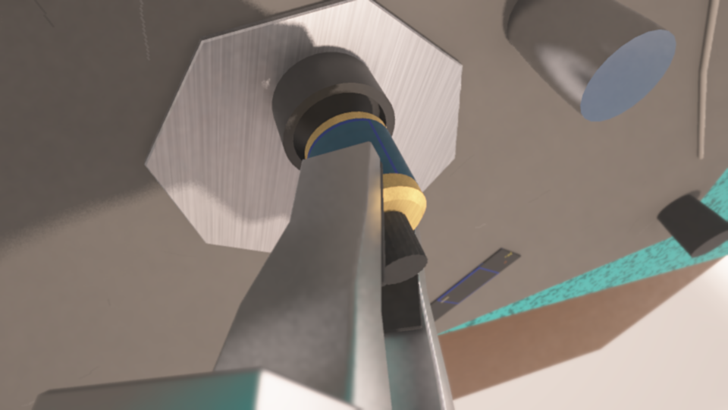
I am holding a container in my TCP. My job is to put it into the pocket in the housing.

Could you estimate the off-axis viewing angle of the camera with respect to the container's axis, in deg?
46°

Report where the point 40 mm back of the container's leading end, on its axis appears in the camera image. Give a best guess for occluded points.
(399, 262)

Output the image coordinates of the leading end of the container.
(344, 142)

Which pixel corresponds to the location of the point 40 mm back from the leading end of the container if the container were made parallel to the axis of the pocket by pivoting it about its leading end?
(399, 256)

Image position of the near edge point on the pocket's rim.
(323, 98)

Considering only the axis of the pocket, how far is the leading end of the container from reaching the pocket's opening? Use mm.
3.3 mm

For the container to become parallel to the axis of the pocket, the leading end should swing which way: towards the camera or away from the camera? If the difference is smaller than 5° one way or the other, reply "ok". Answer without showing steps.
ok

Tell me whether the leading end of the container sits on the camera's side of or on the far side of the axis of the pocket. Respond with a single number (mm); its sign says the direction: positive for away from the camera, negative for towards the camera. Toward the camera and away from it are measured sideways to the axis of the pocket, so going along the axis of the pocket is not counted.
0.0

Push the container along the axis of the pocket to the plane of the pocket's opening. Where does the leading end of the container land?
(341, 134)

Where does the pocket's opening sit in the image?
(341, 134)
